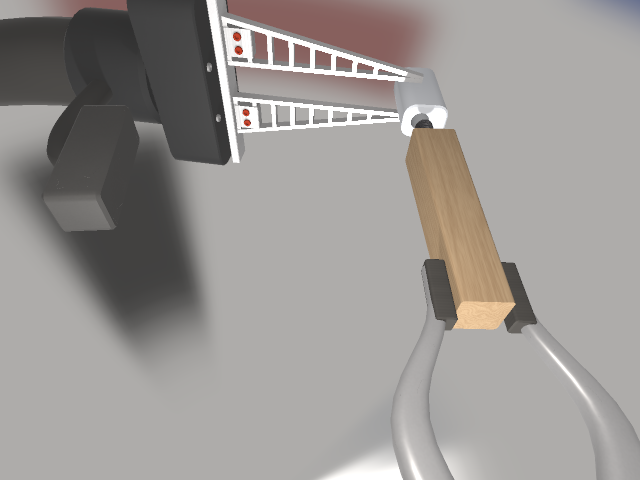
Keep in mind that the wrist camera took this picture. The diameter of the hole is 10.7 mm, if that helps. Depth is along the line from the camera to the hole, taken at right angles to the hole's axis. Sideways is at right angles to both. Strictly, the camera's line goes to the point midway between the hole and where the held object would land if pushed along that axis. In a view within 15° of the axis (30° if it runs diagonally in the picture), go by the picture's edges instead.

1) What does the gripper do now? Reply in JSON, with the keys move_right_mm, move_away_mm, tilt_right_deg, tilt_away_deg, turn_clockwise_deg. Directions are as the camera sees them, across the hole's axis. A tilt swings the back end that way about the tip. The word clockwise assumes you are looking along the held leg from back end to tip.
{"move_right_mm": -1.1, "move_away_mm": 2.9, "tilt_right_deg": -1, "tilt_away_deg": -1, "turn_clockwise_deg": 0}
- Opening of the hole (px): (419, 121)
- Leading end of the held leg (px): (423, 126)
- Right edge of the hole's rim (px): (429, 118)
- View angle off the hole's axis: 34°
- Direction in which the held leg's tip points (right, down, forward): [0.01, -0.75, 0.66]
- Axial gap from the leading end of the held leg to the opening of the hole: 10.4 mm
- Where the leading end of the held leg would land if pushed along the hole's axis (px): (420, 116)
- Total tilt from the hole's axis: 1°
